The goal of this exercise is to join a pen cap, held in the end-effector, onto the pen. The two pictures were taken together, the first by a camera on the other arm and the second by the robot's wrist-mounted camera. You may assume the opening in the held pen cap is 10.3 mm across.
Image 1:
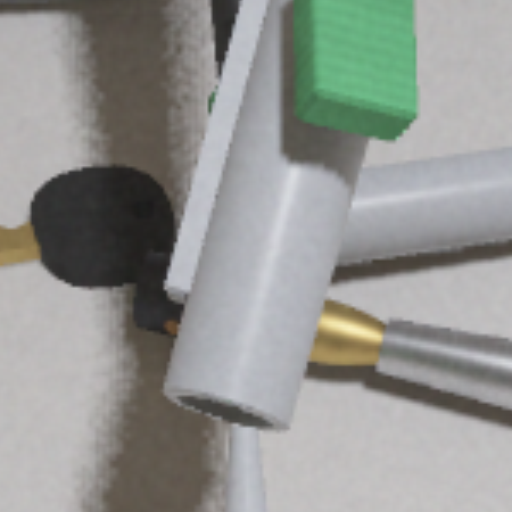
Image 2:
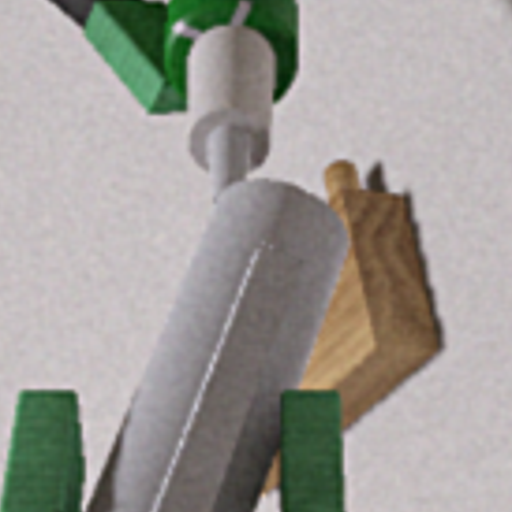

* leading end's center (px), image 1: [225, 412]
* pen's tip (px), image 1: [244, 430]
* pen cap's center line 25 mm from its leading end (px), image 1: [292, 168]
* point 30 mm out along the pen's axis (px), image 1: [238, 139]
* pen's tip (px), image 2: [227, 203]
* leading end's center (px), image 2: [281, 227]
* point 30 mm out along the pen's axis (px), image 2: [221, 417]
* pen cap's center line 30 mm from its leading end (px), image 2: [182, 483]
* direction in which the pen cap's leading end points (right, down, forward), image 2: [0.28, -0.80, 0.53]
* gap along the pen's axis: 4 mm
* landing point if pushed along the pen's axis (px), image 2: [281, 204]
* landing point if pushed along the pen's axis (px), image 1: [226, 447]

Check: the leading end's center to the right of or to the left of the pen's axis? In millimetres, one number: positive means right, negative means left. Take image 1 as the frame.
-2

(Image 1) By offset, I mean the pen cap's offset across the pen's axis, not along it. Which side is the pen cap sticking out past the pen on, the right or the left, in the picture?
left

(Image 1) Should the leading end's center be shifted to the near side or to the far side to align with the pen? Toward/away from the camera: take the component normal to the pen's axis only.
near side

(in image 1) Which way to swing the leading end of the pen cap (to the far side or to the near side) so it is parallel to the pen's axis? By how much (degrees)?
near side, 11.4 degrees

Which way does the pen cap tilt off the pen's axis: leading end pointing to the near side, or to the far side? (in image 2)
near side

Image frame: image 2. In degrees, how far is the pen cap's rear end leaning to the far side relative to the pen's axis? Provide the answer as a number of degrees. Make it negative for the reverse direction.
11.9
